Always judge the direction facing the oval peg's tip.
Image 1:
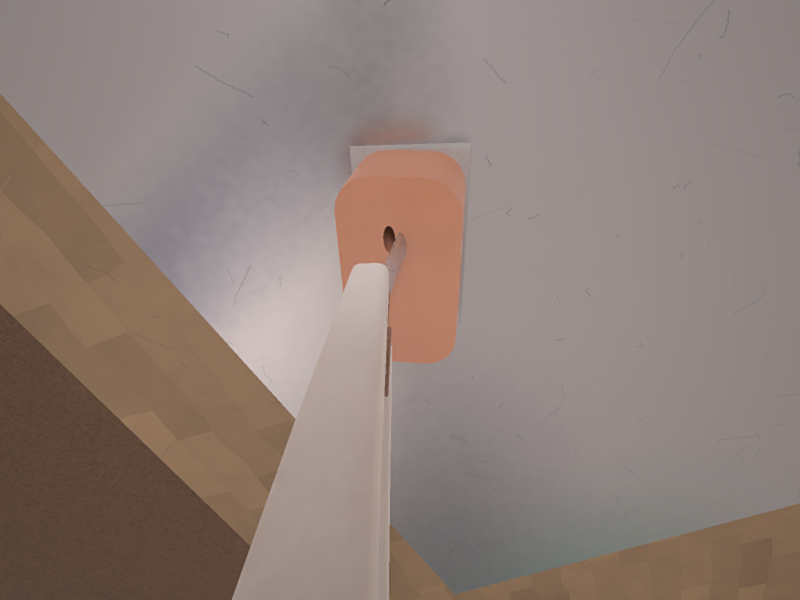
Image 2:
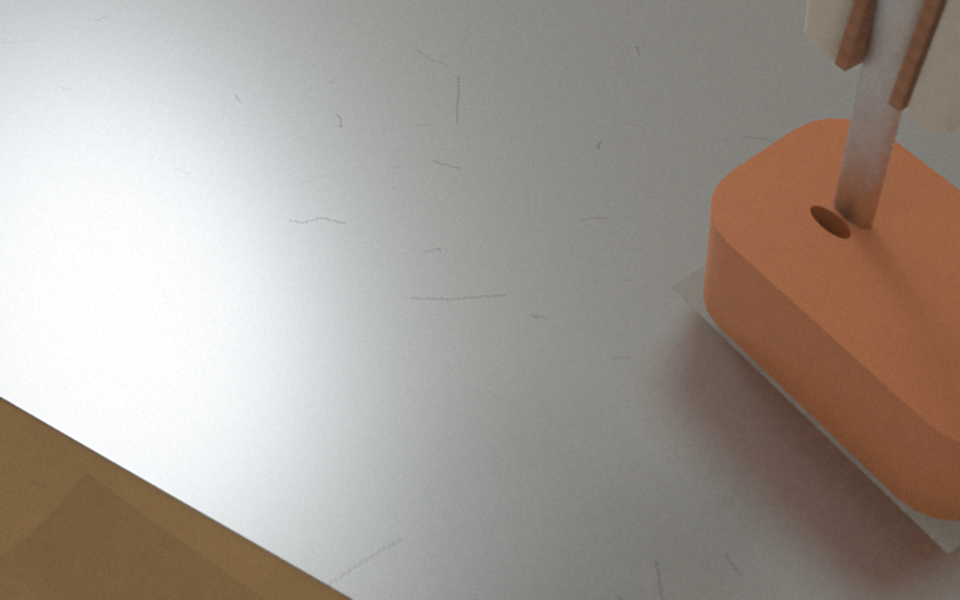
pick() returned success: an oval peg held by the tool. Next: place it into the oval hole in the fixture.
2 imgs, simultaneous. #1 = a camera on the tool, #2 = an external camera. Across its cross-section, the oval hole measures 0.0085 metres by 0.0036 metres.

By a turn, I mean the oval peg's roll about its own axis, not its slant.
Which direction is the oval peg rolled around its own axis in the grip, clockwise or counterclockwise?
clockwise
